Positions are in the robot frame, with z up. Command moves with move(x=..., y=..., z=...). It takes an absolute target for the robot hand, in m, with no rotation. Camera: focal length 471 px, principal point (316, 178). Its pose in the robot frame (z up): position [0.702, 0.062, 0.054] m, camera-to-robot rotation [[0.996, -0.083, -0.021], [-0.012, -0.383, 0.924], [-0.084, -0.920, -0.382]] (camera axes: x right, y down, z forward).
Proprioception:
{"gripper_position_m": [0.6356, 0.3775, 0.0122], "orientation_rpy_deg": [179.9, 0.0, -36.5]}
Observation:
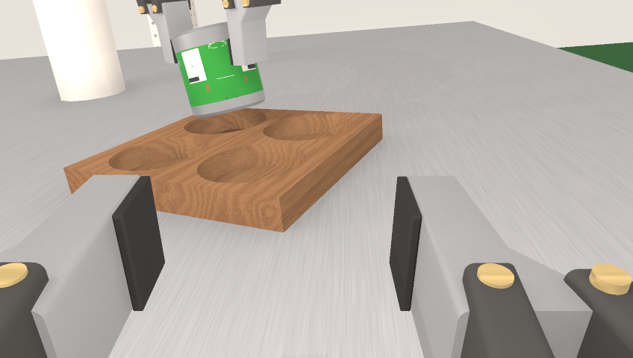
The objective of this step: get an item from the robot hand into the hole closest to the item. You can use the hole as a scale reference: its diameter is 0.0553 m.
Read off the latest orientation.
[179.9, 0.0, -36.5]
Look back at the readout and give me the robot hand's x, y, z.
[0.6356, 0.3775, 0.0122]
